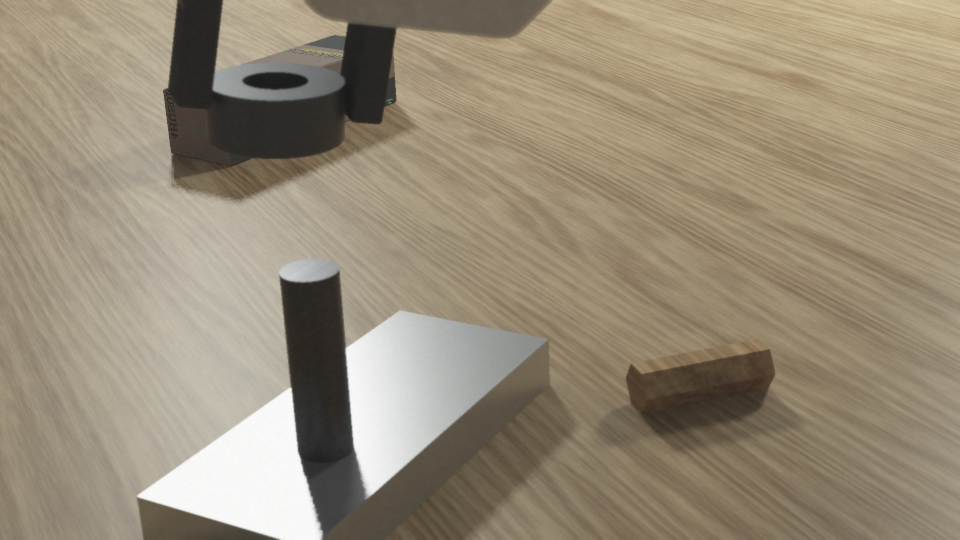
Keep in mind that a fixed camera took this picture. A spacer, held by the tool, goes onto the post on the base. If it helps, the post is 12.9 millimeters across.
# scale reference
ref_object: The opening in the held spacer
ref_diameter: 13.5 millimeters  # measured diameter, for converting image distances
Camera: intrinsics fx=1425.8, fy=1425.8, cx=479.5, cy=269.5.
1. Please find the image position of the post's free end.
[309, 270]
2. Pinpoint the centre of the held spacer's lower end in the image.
[276, 137]
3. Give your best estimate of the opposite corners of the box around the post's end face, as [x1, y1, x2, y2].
[279, 258, 339, 281]
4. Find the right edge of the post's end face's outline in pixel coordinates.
[339, 267]
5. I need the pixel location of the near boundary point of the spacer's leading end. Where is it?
[278, 159]
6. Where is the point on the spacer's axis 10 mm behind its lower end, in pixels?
[275, 91]
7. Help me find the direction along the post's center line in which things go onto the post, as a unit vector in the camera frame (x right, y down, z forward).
[0.04, 0.92, 0.38]
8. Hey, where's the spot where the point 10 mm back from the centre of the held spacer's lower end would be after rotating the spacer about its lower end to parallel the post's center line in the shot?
[271, 90]
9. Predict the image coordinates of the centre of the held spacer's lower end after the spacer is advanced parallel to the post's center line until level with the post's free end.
[289, 266]
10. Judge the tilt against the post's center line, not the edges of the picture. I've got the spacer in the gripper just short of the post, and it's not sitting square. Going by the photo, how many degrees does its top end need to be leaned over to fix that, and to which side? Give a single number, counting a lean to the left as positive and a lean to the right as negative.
4°
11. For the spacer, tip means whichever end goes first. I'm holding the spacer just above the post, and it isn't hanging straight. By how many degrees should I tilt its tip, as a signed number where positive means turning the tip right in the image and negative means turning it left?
4°
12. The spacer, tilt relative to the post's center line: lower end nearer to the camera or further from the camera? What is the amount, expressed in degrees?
further, 1°
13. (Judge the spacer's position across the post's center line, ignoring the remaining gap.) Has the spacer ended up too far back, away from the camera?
Yes
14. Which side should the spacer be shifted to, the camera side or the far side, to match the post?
The camera side, 2.8 mm.
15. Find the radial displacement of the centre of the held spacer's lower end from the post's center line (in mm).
5.0 mm
